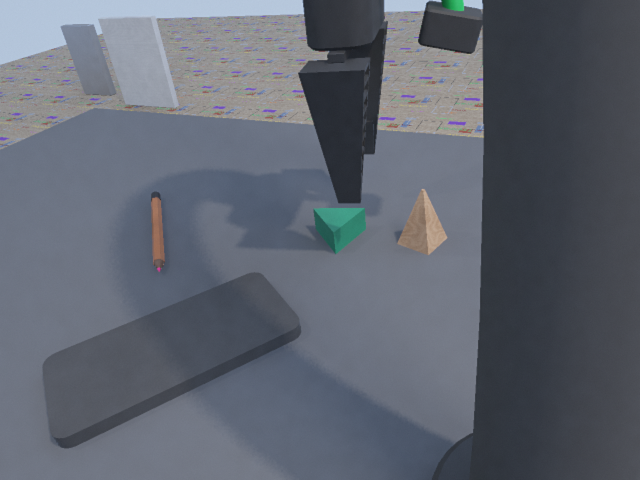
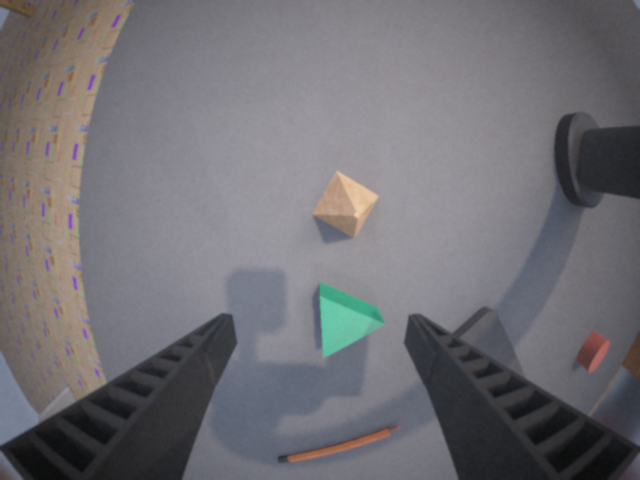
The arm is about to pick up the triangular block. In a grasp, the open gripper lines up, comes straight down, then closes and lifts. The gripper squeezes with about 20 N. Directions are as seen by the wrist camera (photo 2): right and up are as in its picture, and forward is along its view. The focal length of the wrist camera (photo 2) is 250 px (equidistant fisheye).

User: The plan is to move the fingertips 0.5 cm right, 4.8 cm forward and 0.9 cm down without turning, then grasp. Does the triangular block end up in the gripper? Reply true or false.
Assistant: true

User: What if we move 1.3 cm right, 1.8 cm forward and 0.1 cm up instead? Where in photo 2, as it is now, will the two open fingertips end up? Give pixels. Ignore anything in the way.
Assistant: (269, 317) and (417, 314)

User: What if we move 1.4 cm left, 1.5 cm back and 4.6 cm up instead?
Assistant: (190, 231) and (389, 230)
